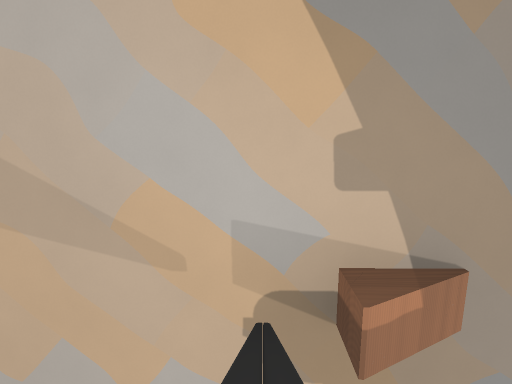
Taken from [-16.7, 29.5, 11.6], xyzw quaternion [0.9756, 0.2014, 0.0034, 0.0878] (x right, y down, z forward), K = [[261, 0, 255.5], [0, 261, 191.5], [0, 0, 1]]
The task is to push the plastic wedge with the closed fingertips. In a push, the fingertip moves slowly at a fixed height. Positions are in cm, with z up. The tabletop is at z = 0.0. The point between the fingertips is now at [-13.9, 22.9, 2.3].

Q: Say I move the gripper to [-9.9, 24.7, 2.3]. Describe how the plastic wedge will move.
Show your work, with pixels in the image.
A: The push goes from [262, 329] to [375, 329].
In the image, it goes mostly right.
The center of mass is at [392, 311]. Projected to the push's height, it's at [407, 330].
The push's line passes through the center of mass.
Pushing right, through the center of mass, slides it with almost no turn.
Answer: It slides along with almost no turn.

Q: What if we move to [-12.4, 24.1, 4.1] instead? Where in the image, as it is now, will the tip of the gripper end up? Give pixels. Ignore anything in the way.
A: [319, 352]

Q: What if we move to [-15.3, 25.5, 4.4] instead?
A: [254, 288]
